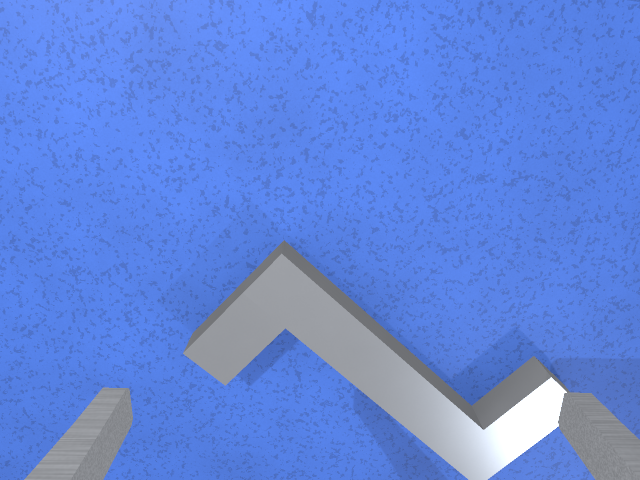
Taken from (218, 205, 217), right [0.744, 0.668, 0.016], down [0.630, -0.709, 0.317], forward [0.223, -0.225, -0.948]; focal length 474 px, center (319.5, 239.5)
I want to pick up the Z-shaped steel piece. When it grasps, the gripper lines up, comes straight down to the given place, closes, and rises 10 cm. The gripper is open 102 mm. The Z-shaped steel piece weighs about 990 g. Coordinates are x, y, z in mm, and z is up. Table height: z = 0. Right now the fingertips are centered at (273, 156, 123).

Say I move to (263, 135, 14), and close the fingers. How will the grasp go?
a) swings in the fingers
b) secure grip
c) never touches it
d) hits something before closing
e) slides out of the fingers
e

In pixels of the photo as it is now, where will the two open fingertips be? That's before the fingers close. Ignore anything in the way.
(172, 267) and (394, 271)

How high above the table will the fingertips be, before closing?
14 mm

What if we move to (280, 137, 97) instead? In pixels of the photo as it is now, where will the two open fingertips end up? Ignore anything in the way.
(145, 400) and (484, 403)
